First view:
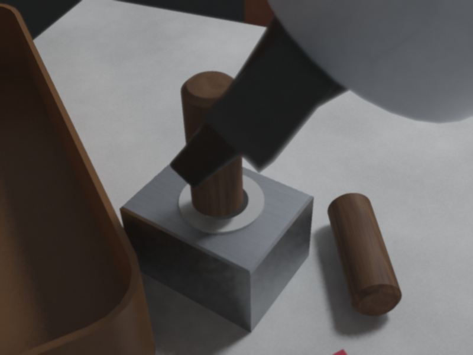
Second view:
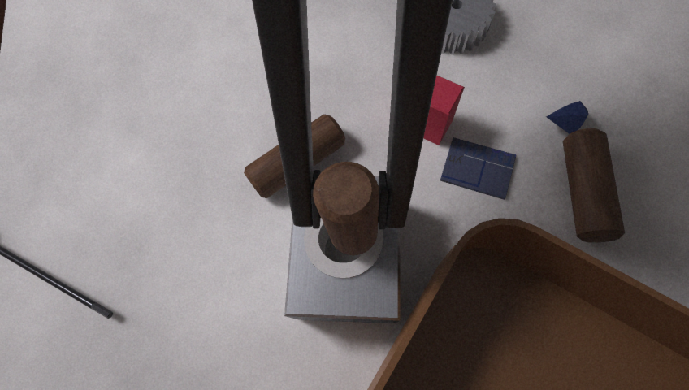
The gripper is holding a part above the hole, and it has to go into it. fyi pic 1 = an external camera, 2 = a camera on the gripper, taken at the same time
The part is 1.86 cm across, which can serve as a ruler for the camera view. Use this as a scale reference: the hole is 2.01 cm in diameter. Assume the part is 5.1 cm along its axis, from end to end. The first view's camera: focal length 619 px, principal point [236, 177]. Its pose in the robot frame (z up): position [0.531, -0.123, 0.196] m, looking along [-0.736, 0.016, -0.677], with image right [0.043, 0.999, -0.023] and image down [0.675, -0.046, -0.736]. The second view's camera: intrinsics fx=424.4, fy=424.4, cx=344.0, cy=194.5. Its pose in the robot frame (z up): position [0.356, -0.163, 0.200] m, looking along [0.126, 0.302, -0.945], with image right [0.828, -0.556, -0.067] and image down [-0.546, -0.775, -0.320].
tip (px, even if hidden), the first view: [217, 202]
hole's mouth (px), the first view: [221, 199]
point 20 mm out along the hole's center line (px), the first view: [219, 158]
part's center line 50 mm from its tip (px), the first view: [210, 86]
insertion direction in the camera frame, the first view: [0.02, 0.74, 0.68]
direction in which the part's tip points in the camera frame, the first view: [0.02, 0.74, 0.68]
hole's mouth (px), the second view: [343, 237]
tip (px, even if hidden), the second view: [353, 232]
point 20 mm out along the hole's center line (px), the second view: [339, 224]
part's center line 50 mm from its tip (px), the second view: [345, 190]
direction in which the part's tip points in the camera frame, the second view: [0.07, 0.32, 0.95]
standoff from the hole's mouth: 3 mm
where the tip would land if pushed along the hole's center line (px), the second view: [354, 234]
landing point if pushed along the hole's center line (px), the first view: [217, 208]

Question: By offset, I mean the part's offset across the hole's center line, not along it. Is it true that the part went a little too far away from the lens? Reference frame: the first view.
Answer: No

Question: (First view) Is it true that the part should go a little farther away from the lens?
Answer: Yes

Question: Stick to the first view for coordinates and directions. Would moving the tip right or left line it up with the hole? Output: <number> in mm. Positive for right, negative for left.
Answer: 1

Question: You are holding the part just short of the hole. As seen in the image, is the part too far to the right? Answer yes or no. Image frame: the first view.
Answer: No
